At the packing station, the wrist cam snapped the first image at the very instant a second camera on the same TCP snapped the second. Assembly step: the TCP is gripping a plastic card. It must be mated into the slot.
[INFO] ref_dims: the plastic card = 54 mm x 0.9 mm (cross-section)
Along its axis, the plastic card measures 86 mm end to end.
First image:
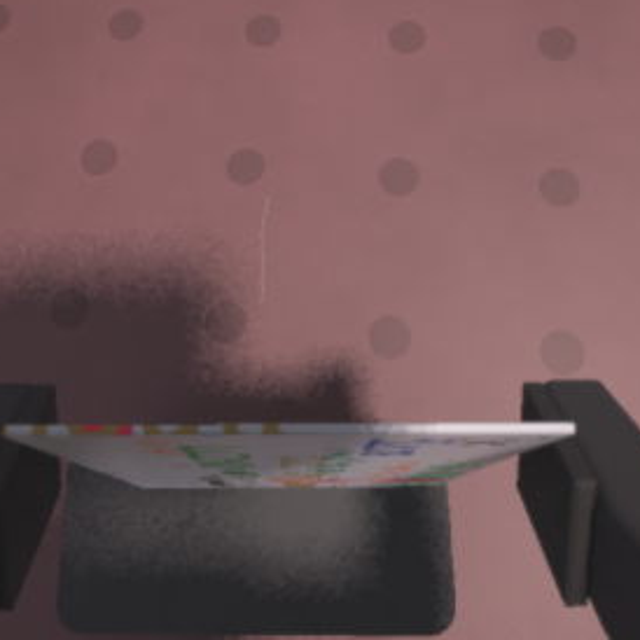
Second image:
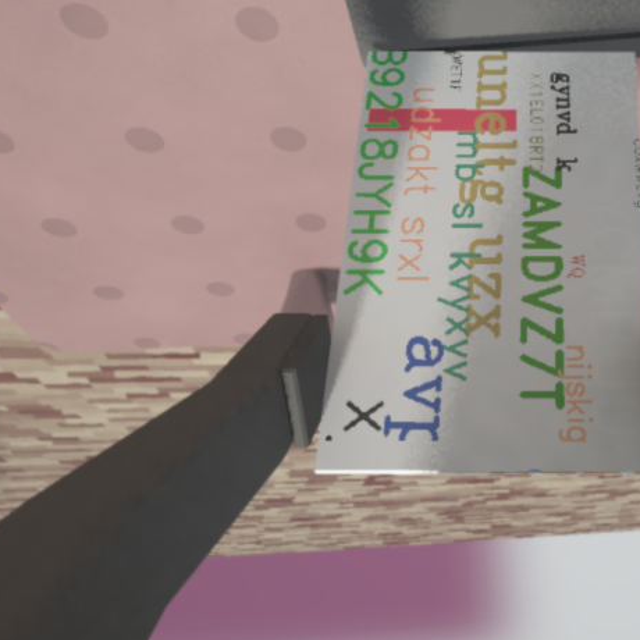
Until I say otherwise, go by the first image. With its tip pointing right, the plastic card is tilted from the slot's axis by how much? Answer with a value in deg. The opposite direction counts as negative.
-6
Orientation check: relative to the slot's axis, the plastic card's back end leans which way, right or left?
right
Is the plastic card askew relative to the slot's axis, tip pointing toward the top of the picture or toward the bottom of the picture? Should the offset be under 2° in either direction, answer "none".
down
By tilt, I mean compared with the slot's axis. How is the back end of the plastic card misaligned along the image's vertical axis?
Tilted up
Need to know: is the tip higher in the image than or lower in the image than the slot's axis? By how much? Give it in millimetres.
lower, 2.7 mm
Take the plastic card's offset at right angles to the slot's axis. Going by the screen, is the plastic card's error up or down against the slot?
The error is down on the screen.
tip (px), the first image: [289, 484]
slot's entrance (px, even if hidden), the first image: [273, 467]
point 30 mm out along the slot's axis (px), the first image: [248, 471]
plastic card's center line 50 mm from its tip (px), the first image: [289, 461]
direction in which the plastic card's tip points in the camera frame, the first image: [-0.01, 0.46, 0.89]
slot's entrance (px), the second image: [518, 44]
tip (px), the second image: [501, 52]
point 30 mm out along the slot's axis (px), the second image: [533, 151]
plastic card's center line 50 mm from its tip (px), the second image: [494, 269]
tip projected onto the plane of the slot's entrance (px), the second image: [499, 34]
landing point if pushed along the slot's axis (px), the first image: [293, 483]
